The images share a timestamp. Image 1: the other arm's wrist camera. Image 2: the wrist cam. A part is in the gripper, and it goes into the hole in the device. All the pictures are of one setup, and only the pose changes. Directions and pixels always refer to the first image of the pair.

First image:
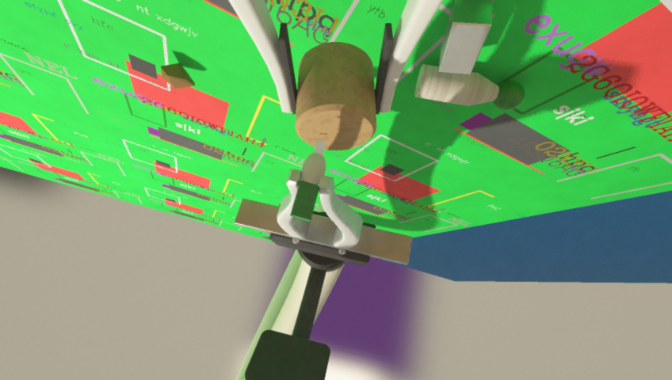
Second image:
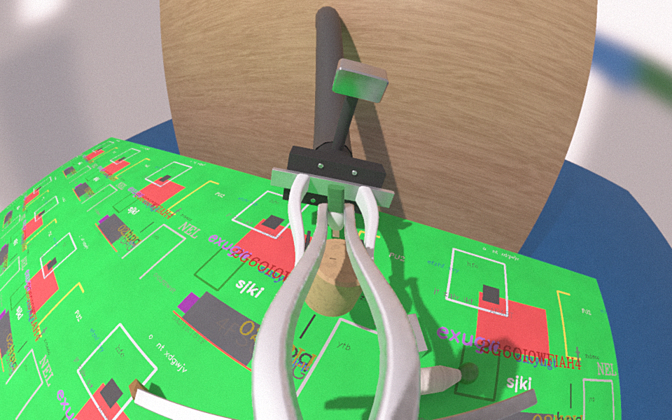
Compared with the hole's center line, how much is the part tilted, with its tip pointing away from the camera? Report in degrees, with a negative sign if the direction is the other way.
-4
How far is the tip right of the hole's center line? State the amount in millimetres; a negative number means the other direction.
-1
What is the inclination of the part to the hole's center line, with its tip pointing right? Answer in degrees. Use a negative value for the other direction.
13
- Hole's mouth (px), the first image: x=323, y=133
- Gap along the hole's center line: 9 mm

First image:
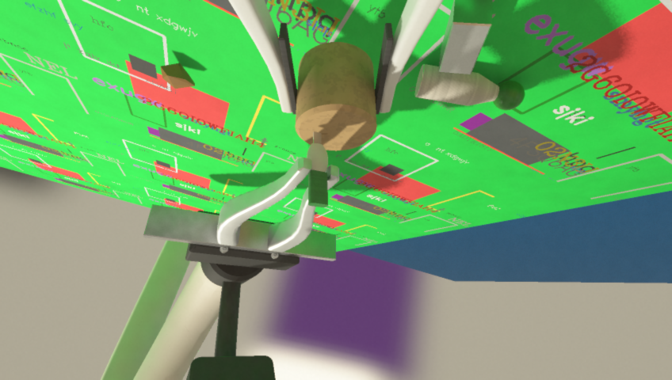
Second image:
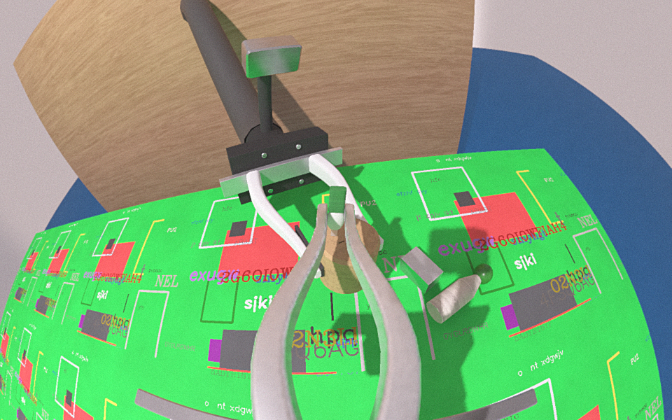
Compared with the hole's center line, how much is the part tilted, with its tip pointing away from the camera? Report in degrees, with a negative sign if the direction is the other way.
0
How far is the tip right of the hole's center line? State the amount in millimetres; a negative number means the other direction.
-3
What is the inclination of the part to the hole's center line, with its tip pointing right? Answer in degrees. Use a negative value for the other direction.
-2
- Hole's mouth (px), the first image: x=323, y=133
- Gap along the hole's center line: 2 mm

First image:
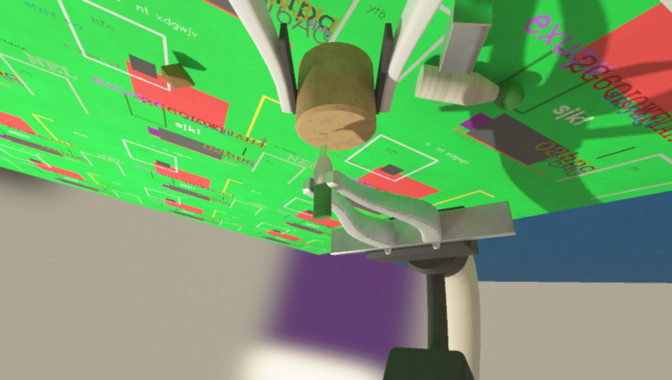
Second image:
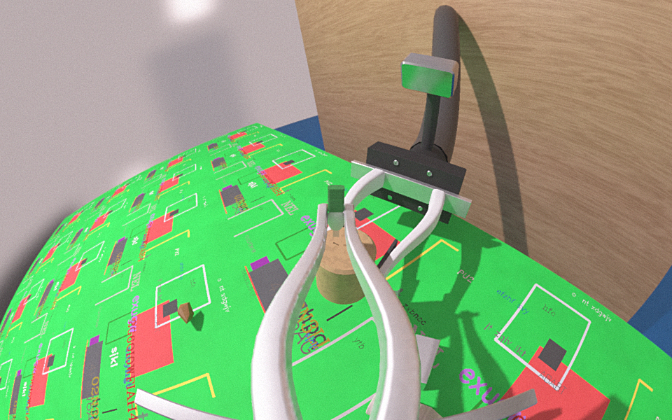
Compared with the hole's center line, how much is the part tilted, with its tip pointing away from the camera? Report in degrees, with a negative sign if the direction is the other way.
0
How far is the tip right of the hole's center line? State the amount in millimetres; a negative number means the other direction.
0
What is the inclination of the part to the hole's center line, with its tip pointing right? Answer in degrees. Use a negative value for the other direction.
0
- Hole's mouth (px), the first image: x=323, y=133
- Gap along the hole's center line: 6 mm

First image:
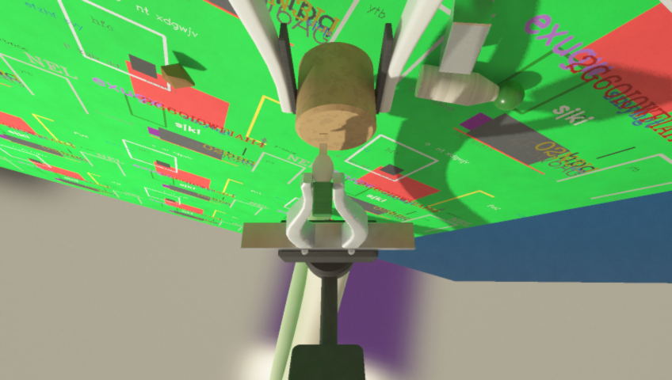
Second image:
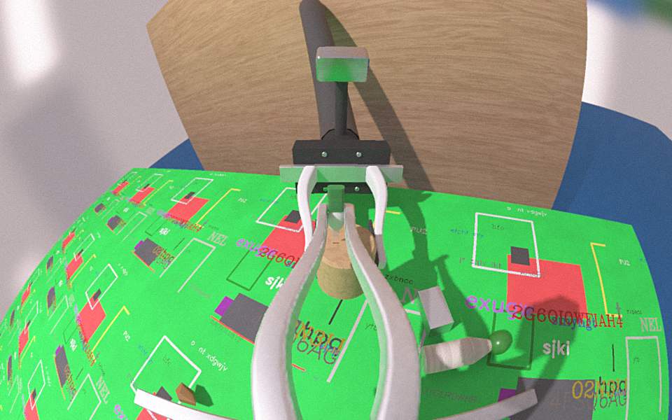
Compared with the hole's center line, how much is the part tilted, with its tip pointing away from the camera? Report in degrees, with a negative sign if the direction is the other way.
0
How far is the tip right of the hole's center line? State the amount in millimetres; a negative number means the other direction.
0
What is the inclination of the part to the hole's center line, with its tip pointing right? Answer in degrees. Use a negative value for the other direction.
0
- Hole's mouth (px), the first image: x=323, y=133
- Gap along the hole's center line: 5 mm

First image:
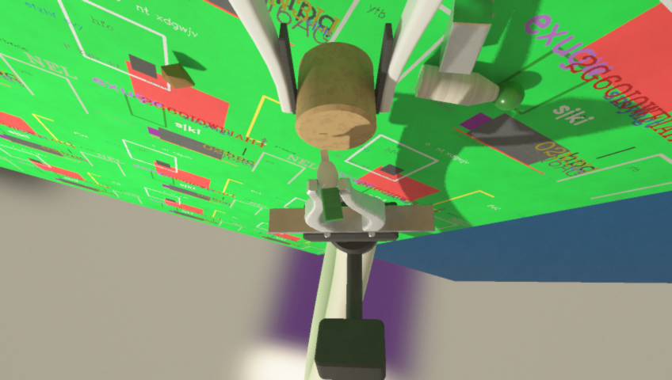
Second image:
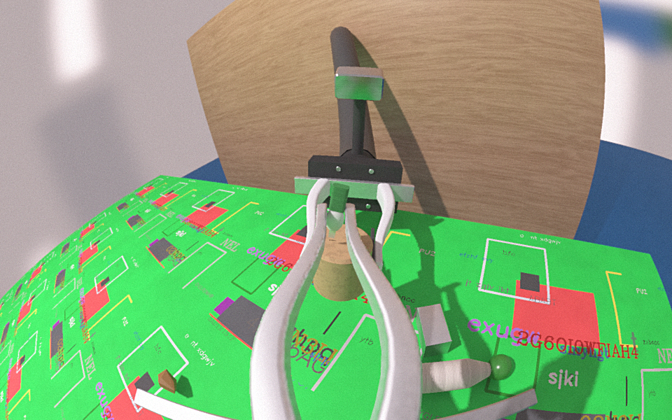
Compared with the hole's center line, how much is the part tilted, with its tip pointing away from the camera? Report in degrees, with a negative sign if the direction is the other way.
-3
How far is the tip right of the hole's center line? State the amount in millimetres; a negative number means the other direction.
0
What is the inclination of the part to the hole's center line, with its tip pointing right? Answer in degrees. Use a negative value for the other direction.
-8
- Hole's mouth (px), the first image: x=323, y=133
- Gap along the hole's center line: 6 mm
